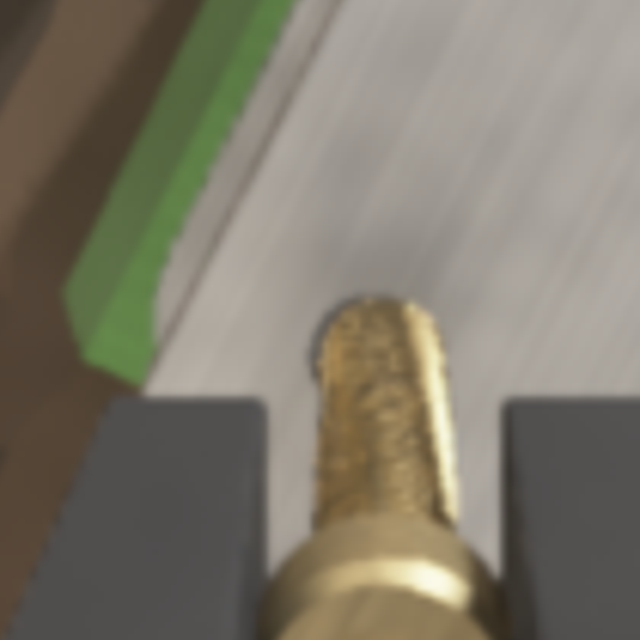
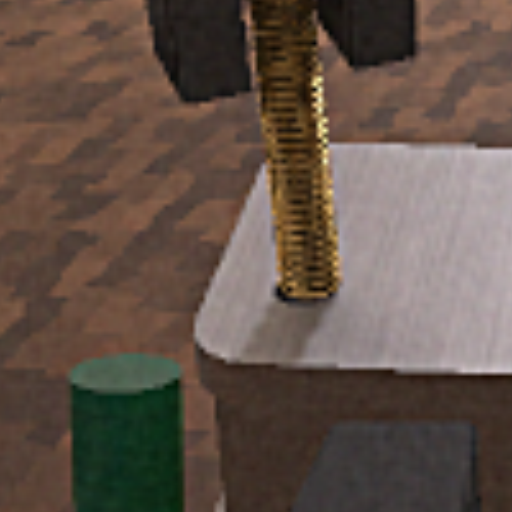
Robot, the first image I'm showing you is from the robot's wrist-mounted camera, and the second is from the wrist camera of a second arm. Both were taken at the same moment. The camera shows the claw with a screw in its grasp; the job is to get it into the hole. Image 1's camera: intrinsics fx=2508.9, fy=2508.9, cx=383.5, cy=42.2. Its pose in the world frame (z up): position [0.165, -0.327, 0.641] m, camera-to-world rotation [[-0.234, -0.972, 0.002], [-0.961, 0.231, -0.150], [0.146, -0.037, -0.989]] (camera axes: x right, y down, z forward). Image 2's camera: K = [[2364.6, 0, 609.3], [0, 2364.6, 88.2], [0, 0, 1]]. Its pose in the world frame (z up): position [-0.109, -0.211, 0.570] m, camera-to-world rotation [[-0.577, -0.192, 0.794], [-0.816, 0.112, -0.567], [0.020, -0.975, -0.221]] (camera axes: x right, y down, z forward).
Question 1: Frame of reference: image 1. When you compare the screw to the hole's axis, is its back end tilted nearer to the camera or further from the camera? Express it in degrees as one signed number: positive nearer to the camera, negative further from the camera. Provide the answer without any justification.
-1
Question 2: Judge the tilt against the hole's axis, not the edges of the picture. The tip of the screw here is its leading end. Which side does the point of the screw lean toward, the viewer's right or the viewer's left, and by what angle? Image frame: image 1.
The viewer's right, 2°
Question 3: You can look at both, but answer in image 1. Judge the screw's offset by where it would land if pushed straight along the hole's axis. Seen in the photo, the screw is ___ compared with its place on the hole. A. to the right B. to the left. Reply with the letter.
A
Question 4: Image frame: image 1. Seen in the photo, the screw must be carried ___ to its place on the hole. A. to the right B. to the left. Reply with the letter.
B
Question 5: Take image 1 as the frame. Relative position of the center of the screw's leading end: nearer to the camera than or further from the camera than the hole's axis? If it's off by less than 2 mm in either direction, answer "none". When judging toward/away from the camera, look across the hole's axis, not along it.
none
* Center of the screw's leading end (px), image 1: [384, 353]
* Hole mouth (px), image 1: [372, 355]
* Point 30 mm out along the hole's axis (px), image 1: [392, 524]
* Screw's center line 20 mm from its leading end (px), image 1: [384, 464]
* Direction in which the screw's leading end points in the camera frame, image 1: [0.00, -0.19, 0.98]
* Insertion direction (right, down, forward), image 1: [-0.04, -0.18, 0.98]
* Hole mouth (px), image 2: [305, 288]
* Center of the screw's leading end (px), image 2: [310, 283]
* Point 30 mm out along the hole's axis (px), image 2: [292, 74]
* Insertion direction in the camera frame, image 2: [0.00, 0.90, 0.45]
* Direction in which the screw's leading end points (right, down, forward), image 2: [0.03, 0.88, 0.47]
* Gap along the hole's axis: 0.3 mm
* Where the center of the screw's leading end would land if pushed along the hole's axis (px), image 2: [311, 286]
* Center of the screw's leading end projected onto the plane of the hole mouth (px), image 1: [383, 351]
